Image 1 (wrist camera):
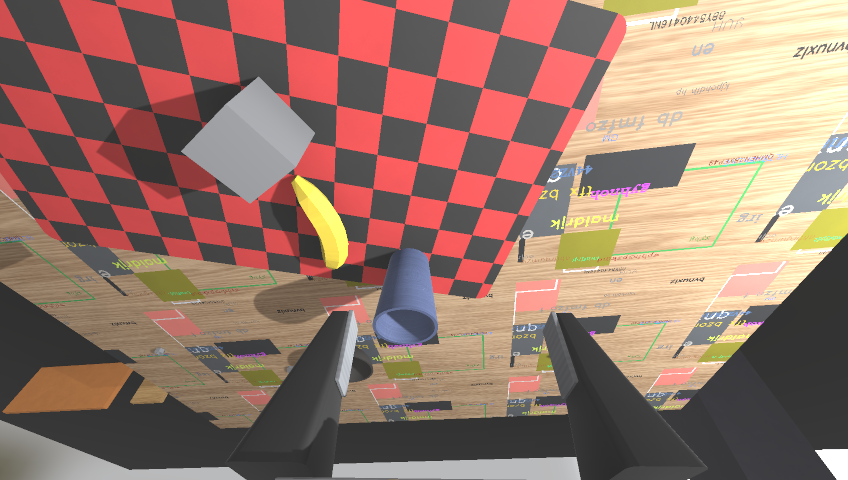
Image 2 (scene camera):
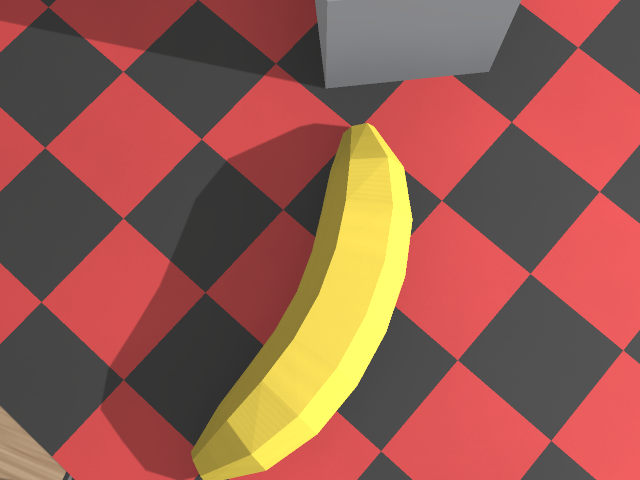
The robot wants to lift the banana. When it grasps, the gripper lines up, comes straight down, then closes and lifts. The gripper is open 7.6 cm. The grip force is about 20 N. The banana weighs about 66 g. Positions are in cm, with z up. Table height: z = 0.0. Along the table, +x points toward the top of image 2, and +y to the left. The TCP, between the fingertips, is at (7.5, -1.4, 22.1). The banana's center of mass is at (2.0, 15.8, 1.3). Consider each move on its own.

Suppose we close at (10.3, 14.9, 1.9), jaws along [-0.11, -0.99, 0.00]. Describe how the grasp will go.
A finger hits the steel cube on the way in.

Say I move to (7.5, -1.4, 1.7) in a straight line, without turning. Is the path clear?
Yes

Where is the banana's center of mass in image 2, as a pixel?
(327, 306)

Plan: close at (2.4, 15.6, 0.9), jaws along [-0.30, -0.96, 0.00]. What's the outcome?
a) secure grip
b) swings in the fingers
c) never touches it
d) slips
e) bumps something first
a

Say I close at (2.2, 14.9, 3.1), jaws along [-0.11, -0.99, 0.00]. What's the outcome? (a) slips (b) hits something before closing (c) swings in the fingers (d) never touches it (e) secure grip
d

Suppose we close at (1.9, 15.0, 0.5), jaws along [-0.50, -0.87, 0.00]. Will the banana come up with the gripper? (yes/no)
yes

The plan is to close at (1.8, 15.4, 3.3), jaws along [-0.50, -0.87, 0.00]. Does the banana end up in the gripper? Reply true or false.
false

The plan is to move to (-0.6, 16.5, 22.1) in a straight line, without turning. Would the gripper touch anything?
No

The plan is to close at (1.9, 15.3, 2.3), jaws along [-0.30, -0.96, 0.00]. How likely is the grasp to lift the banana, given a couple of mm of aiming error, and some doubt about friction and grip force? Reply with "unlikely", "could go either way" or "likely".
could go either way

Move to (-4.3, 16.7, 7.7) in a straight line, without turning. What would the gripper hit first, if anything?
The cup
